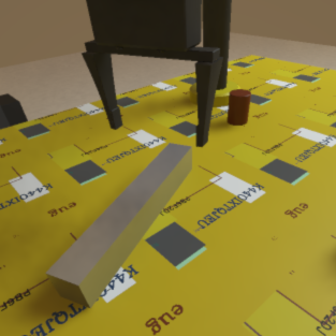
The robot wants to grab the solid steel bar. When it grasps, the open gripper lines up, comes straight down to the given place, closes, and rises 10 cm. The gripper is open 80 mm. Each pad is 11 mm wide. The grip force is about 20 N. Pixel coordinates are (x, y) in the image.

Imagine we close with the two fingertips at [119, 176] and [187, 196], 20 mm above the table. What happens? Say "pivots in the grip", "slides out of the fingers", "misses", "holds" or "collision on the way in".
pivots in the grip
